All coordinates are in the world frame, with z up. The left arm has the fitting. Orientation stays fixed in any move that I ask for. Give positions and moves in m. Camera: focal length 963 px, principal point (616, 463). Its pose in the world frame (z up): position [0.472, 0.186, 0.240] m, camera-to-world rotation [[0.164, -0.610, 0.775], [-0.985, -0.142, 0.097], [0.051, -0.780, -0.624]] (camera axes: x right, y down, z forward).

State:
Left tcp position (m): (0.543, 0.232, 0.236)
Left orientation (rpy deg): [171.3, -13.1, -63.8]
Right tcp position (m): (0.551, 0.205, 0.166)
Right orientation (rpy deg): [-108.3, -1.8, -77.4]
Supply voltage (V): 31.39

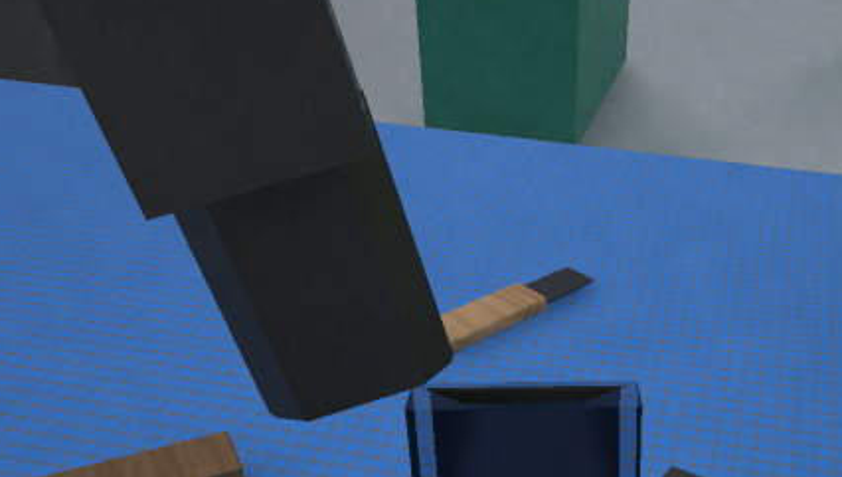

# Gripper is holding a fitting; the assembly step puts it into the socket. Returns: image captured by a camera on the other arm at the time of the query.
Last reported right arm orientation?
[-108.3, -1.8, -77.4]
